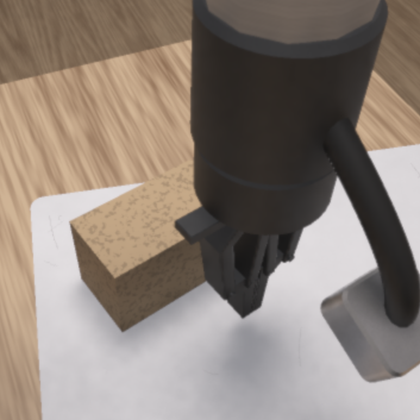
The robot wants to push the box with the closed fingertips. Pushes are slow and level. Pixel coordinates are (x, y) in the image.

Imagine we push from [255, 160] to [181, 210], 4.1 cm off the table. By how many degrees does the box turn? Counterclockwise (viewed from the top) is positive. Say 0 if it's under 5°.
0
